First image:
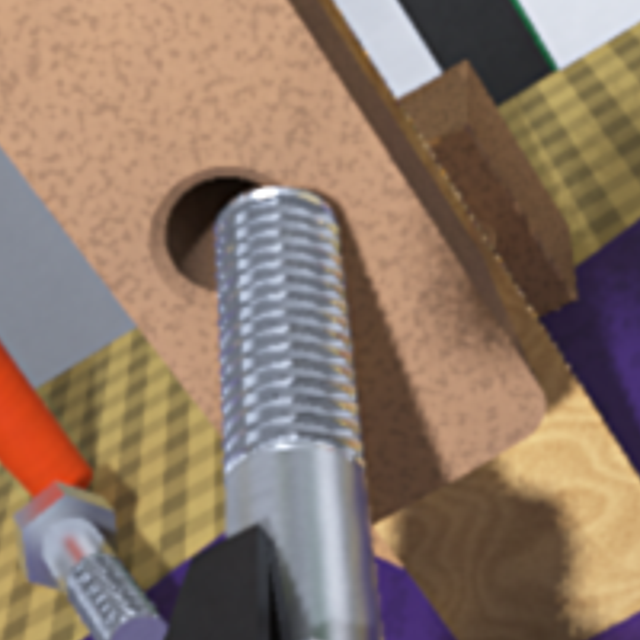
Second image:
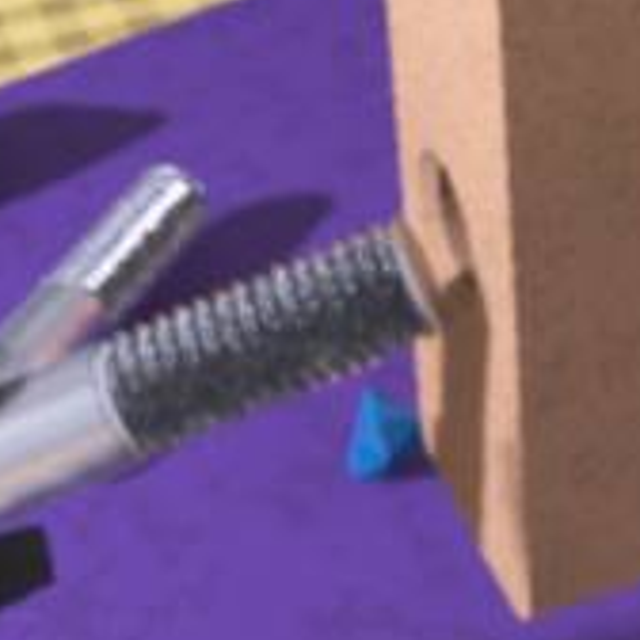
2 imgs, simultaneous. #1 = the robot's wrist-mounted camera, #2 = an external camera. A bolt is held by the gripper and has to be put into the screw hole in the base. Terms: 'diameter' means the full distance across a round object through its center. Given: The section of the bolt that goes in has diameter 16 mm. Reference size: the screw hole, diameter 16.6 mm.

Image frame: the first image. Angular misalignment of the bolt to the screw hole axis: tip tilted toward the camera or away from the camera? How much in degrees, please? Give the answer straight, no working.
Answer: 24° toward
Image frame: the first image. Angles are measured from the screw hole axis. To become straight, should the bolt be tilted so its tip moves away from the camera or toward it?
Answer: It should be tilted so its tip moves away from the camera.
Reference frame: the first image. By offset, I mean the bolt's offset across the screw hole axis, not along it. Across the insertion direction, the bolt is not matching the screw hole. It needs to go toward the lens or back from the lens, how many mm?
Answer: Back from the lens, 3.2 mm.
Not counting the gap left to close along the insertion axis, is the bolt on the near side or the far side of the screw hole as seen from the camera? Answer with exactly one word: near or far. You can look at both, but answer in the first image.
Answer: near
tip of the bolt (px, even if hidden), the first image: (276, 228)
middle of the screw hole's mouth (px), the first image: (228, 240)
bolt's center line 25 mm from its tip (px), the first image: (287, 382)
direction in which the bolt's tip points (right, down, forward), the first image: [-0.04, -0.74, 0.67]
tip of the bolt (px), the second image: (424, 273)
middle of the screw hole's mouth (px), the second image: (445, 229)
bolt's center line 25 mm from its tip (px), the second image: (233, 354)
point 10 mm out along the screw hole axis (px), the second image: (367, 249)
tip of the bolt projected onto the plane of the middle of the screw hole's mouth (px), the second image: (465, 262)
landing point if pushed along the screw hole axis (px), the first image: (274, 213)
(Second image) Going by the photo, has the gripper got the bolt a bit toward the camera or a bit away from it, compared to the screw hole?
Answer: A bit toward the camera, 5.6 mm.
